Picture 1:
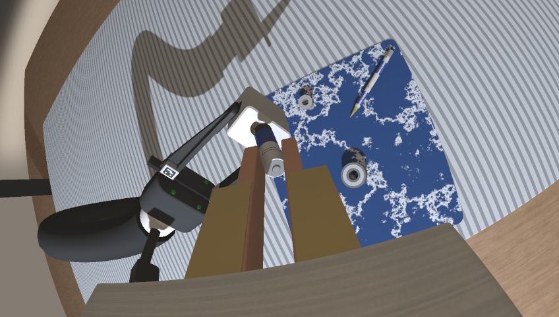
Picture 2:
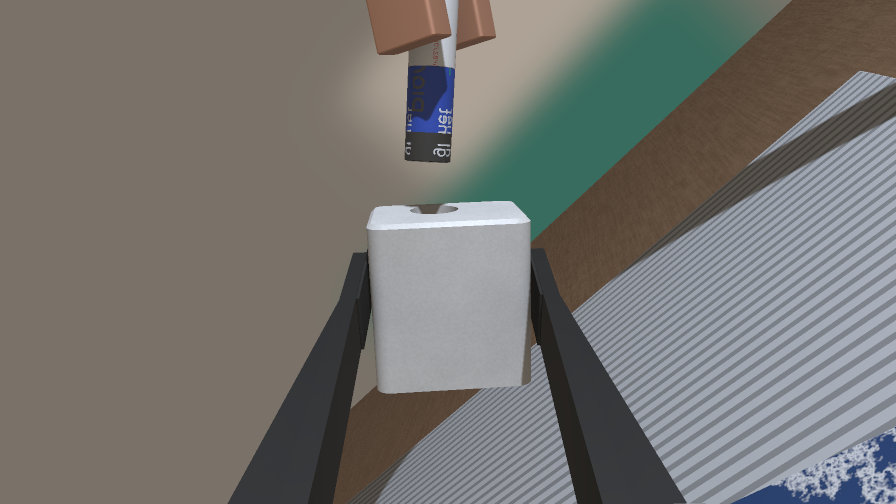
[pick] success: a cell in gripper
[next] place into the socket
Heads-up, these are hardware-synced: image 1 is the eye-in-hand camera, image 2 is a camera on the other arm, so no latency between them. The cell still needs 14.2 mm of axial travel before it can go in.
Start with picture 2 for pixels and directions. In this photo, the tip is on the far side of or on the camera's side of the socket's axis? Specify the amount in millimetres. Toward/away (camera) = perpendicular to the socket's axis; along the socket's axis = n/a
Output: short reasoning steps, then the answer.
Picture 2: tip at (427, 161), socket at (434, 209)
Picture 1: tip at (262, 131), socket at (259, 128)
Let g be the gap along the axis, d the offset away from picture 2's camera, and s the offset to the right in picture 2
s ≈ -1.5 mm
In picture 2 it looks 14.9 mm out along the axis: 0.98 g + 0.17 d = 14.9
In picture 1 it looks 2.3 mm out along the axis: 0.45 g - 0.65 d + 0.61 s = 2.3
Solving: g = 14.3 mm, d = 5.0 mm
=> 5.0 mm to the far side

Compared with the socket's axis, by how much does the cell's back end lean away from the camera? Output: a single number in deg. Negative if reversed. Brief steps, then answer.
If it were straight, the cell would be seen about 84° from end-on
It's seen about 89° from end-on
Its back end leans 89 - 84 = 5° away from the camera, so its tip points towards the camera
=> 5
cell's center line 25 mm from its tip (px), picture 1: (268, 148)
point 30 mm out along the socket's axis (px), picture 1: (260, 147)
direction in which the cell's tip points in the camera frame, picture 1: [-0.21, -0.53, 0.82]
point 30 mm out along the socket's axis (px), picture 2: (430, 109)
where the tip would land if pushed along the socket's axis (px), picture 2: (429, 207)
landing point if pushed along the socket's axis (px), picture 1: (261, 123)
